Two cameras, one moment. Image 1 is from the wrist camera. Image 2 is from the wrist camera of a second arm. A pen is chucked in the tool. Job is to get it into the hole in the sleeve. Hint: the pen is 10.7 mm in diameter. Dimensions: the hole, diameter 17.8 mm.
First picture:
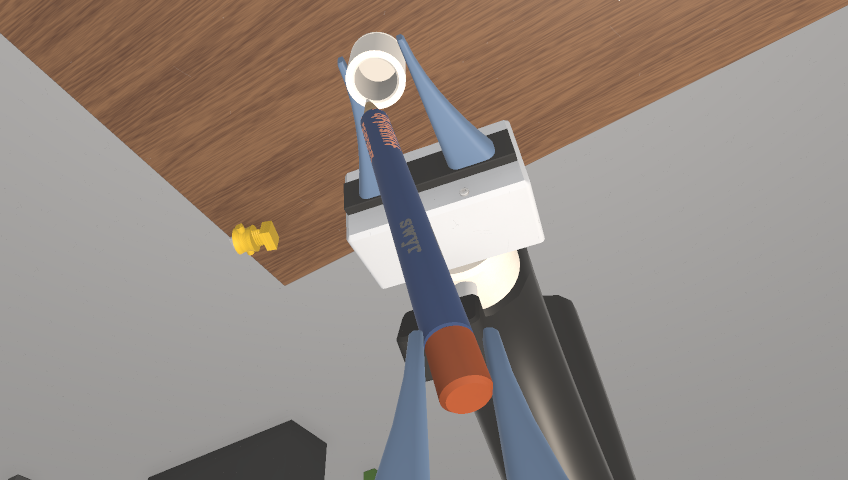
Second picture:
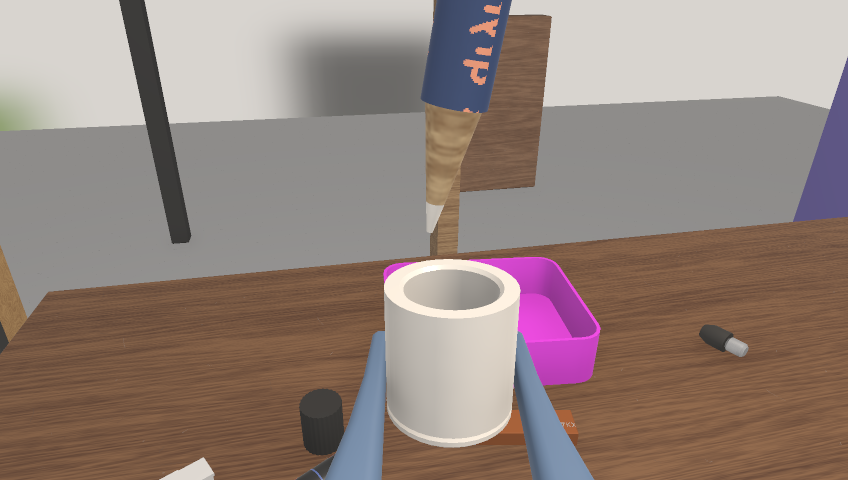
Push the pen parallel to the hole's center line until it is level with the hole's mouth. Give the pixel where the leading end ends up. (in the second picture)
[429, 291]
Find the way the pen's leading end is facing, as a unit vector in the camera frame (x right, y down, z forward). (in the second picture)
[-0.17, 0.90, 0.40]
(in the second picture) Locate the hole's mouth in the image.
[451, 285]
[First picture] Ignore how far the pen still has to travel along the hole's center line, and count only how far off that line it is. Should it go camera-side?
Yes.
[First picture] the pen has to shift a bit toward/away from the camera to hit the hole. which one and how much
toward, 4.3 mm
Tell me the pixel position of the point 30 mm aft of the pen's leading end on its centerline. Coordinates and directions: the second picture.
[464, 50]
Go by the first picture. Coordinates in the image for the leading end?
[367, 100]
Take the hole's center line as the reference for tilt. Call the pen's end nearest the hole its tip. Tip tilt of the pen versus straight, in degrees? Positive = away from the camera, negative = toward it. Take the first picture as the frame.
+1.8°
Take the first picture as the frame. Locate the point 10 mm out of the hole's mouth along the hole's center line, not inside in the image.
[374, 89]
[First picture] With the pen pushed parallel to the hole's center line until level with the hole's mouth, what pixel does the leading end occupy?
[368, 89]
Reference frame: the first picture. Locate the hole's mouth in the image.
[375, 80]
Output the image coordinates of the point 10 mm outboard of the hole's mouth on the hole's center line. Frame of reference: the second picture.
[452, 234]
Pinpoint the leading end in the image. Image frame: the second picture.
[429, 231]
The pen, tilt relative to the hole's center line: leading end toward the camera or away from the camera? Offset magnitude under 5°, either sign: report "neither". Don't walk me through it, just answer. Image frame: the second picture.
neither
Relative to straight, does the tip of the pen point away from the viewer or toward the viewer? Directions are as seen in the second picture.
away
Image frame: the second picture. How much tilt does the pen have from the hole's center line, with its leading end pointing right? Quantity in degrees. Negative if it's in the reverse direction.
-9.7
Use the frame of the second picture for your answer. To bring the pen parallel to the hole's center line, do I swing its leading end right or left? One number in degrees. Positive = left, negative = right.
-9.7
